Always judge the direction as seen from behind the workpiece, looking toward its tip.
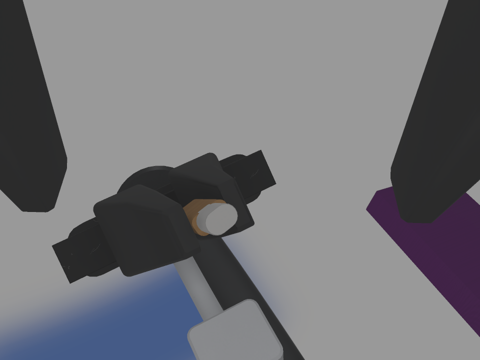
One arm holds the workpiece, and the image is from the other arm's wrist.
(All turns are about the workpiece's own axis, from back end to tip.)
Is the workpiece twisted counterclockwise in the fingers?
No
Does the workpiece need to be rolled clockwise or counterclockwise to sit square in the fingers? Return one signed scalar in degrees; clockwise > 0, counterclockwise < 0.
-12
